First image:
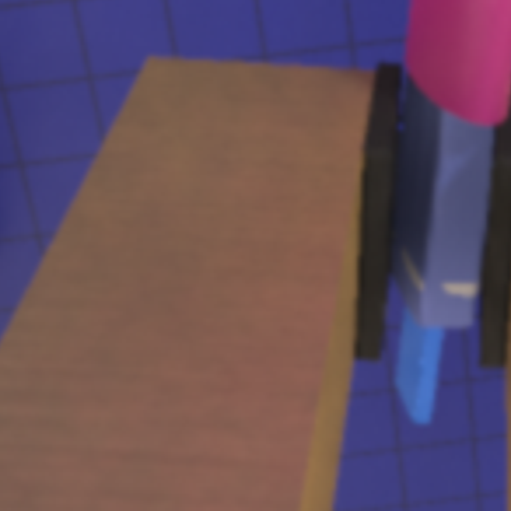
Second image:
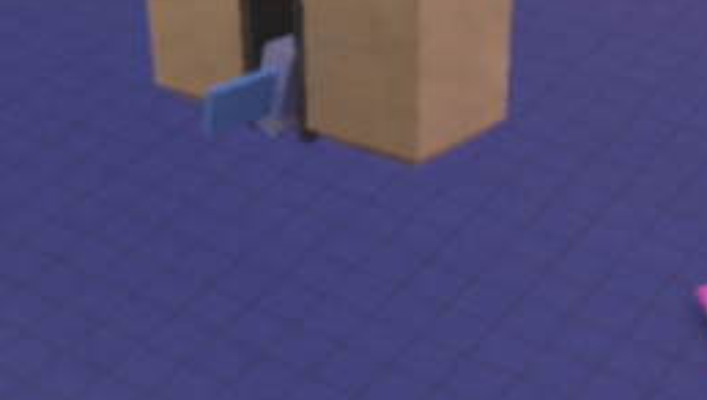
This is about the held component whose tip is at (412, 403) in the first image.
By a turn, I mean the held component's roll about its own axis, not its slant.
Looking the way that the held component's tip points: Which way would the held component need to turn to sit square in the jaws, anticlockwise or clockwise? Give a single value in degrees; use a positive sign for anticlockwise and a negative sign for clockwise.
-16
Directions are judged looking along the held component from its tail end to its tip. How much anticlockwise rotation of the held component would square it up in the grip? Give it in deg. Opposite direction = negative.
-16
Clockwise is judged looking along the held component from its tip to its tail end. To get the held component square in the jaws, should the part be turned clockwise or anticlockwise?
Anticlockwise
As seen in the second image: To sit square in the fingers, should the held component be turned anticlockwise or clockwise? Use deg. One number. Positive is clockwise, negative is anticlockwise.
-16
